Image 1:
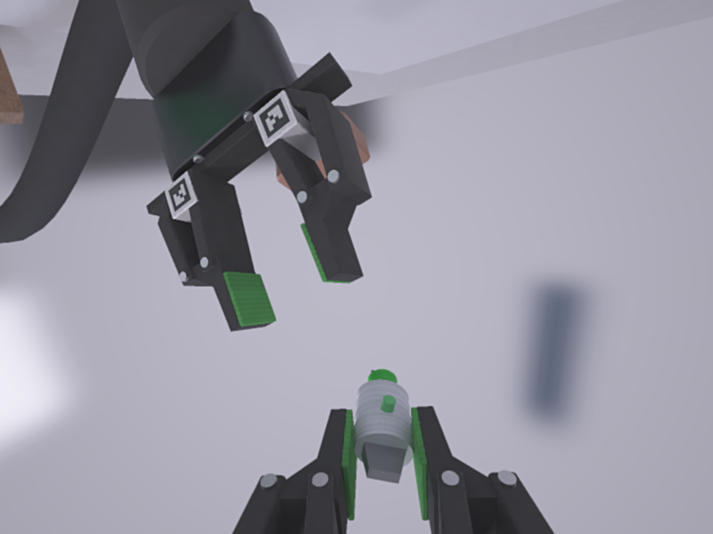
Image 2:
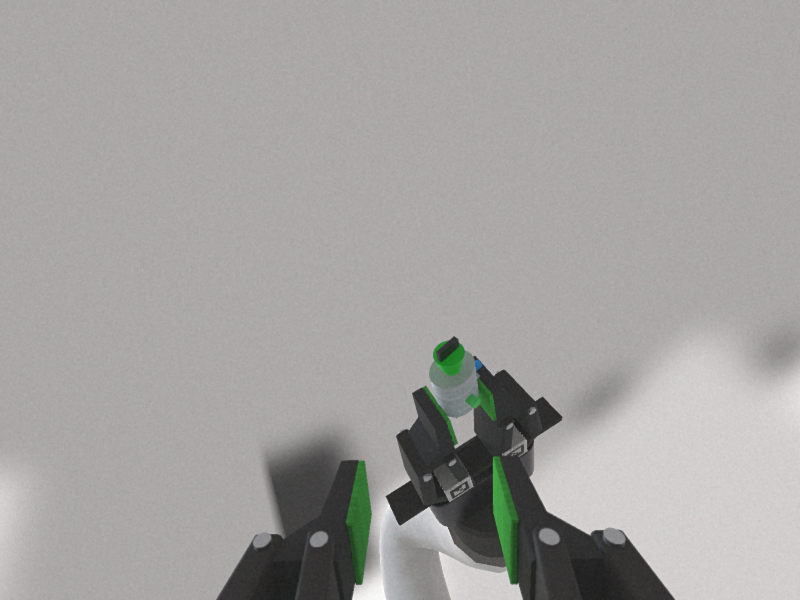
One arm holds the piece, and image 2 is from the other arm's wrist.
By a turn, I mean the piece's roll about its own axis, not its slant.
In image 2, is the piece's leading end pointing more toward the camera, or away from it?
toward
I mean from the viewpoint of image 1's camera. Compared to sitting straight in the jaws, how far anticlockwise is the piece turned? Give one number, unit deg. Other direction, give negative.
-13.6
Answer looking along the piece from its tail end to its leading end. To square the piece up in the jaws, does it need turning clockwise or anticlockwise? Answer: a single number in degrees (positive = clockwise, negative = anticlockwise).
-13.6
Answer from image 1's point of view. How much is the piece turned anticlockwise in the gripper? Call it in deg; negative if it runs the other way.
-13.6
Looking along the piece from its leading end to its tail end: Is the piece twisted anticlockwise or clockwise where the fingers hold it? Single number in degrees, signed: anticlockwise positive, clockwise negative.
13.6
